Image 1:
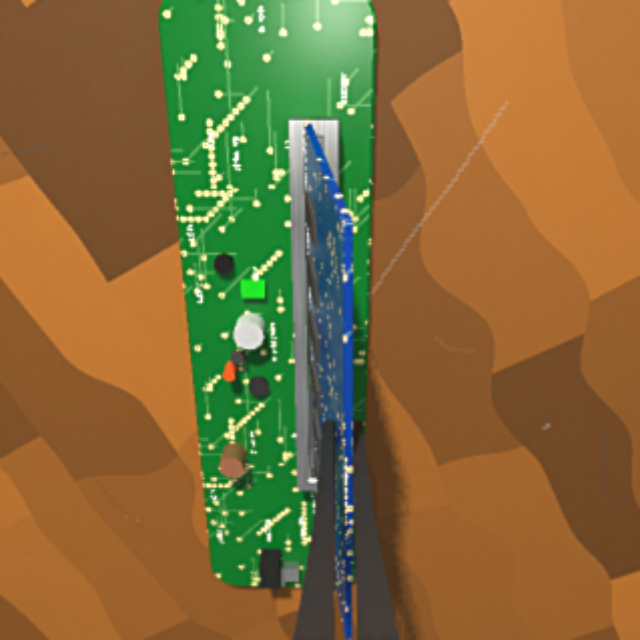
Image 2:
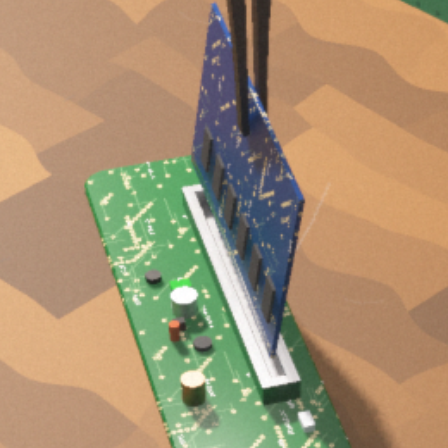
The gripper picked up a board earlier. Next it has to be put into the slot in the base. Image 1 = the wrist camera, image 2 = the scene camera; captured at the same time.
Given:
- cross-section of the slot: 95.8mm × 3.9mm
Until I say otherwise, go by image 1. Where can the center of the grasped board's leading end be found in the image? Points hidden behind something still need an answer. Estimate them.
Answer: (313, 313)

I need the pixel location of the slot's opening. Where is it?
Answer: (315, 328)

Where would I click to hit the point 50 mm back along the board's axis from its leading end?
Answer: (340, 438)

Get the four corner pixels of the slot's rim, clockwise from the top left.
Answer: (305, 138), (322, 138), (323, 479), (310, 479)

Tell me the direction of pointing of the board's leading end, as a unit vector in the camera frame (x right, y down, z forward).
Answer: [-0.12, -0.53, 0.84]

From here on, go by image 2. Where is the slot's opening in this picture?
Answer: (237, 277)

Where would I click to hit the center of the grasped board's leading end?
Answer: (230, 254)

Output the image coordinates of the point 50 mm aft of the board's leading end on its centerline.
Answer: (251, 123)

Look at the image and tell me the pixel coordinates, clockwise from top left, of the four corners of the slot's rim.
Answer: (195, 192), (207, 190), (284, 374), (271, 376)

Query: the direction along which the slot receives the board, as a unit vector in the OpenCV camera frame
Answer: [0.03, 0.73, 0.69]

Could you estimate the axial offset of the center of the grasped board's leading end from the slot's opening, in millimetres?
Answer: 4.7 mm

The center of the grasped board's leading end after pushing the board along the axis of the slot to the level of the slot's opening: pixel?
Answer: (231, 266)

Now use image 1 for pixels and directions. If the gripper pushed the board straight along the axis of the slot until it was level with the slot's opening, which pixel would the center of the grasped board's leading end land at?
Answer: (313, 306)

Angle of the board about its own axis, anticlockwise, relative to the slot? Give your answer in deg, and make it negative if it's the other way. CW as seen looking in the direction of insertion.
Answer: 1.2

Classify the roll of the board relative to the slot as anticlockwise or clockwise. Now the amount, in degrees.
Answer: Anticlockwise, 1.2°

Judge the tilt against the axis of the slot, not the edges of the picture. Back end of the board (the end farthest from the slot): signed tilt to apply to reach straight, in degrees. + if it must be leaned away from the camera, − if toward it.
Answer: -4.8°

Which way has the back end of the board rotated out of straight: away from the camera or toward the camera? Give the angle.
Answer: Away from the camera, 4.8°

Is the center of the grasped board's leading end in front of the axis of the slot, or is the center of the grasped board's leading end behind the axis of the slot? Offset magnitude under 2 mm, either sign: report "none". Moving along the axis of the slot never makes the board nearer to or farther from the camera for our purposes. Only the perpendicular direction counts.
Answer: In front

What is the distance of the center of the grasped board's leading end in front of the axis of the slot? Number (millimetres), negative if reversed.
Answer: 6.1

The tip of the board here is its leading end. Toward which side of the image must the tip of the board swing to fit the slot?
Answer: Right

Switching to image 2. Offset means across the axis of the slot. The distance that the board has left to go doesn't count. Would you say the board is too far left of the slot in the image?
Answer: Yes
